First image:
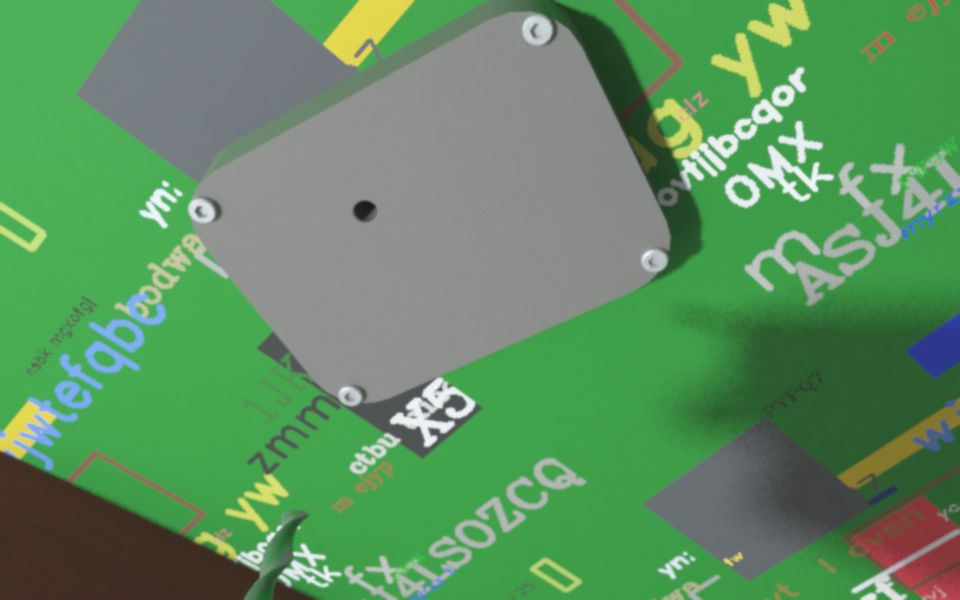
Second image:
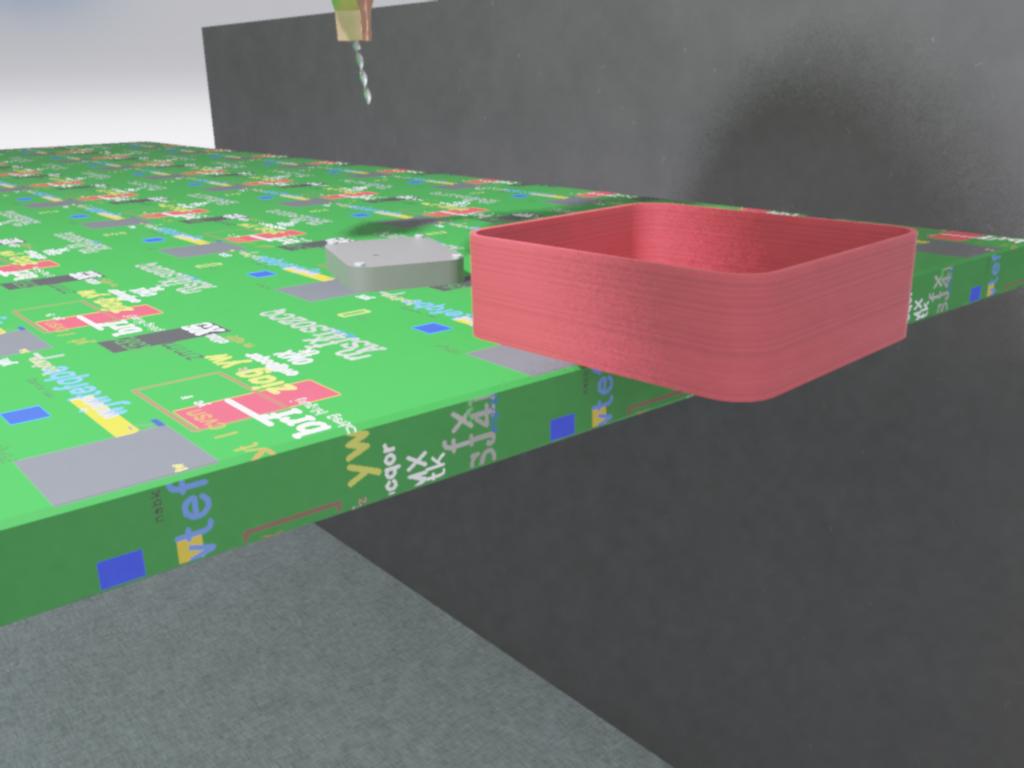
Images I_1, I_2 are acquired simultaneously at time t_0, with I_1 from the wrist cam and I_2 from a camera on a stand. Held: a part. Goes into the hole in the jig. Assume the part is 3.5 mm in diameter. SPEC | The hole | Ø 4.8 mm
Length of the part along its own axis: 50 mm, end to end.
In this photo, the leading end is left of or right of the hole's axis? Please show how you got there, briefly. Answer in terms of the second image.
Leading end at (369, 103), hole at (377, 254)
Gap along the axis ≈ 81.0 mm
Pushed straight in, it lands at (378, 254)
Its miss has a component of 1.1 px right
Scale that way ≈ 1.81 px/mm
Offset = 1.1 / 1.81 = 0.6 mm
=> Right
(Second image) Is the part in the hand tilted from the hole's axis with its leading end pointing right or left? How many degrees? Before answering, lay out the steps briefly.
Leading end at (369, 103)
30 mm back along its center line: (356, 45)
If it were straight, that would be at (365, 44)
The difference has a component of 9.3 px left
At about 1.93 px/mm, that's 9.3 / 1.93 = 4.8 mm
Its back end leans asin(4.8 / 30) = 9° that way, so its leading end points right
=> 9° right
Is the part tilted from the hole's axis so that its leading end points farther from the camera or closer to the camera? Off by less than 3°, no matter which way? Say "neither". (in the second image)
neither
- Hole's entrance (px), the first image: (365, 211)
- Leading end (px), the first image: (295, 515)
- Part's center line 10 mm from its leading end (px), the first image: (273, 570)
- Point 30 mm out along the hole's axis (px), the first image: (346, 291)
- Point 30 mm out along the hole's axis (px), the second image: (373, 200)
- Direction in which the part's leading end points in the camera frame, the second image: [0.17, 0.92, 0.35]
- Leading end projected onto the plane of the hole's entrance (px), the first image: (365, 214)
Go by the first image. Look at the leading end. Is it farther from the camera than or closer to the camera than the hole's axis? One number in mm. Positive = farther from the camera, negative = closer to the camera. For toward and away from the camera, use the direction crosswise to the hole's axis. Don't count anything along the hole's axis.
0.6
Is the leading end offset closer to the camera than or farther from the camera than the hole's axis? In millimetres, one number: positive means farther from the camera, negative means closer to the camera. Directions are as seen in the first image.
0.6
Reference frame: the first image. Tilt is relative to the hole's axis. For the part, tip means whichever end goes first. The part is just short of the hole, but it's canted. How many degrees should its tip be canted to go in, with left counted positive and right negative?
+6°
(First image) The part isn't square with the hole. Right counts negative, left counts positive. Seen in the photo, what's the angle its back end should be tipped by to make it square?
-6°
